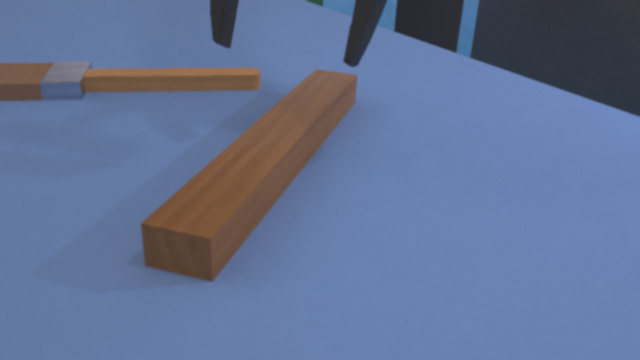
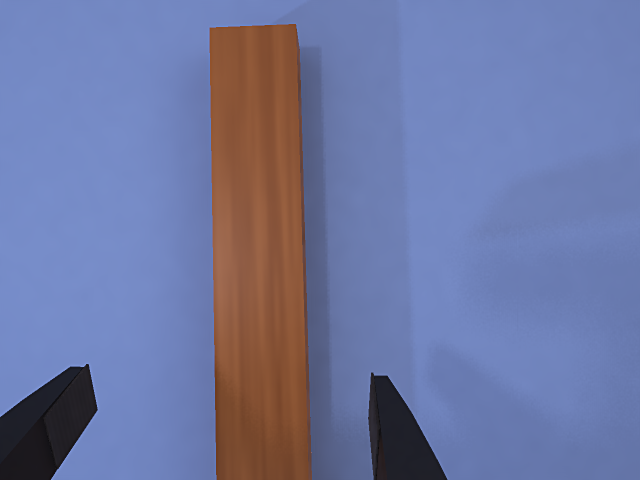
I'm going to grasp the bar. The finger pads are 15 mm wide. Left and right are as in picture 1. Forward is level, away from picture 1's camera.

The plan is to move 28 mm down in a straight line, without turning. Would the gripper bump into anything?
No
